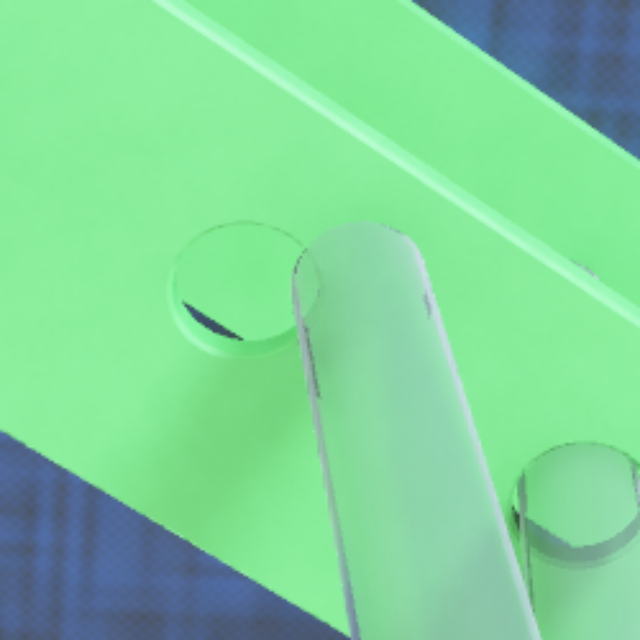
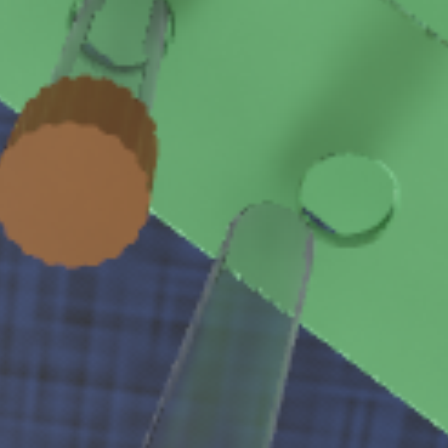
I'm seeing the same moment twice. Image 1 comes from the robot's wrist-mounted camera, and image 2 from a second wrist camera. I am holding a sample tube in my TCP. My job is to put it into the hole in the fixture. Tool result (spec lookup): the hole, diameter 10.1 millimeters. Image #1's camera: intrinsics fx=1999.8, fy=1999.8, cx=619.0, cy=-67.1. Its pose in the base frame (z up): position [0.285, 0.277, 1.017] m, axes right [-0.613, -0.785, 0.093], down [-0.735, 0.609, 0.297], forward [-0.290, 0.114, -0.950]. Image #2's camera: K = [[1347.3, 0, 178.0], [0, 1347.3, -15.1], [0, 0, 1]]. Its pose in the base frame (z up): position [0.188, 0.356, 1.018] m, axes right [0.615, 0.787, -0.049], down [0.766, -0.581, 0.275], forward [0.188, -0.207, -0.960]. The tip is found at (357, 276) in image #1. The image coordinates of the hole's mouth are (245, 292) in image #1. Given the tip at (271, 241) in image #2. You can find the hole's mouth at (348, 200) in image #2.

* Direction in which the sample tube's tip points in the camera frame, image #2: [0.19, -0.23, 0.95]

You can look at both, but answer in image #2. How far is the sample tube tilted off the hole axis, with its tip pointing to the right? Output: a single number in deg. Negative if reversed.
8

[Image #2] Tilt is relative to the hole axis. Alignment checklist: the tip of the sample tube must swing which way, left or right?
left

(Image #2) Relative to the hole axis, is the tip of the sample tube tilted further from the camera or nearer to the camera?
Further
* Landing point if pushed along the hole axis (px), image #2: (270, 223)
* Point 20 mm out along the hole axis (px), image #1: (217, 446)

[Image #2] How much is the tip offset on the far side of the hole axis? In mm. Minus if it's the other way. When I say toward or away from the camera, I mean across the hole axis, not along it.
1.9

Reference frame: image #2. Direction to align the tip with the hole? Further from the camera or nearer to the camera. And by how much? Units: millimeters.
Nearer, 1.9 mm
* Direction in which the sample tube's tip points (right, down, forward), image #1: [-0.24, -0.33, 0.92]
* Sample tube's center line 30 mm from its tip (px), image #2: (223, 395)
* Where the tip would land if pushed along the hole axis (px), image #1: (359, 250)
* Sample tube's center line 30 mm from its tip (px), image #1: (421, 542)
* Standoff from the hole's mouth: 4.0 mm
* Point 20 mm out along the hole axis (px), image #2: (364, 295)

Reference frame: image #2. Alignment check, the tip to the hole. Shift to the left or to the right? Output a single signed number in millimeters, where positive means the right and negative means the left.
8.3

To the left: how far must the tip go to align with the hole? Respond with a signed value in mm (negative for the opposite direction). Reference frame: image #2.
-8.3

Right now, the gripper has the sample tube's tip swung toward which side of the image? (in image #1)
Left

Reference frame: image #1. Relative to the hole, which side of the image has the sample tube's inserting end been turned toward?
Left
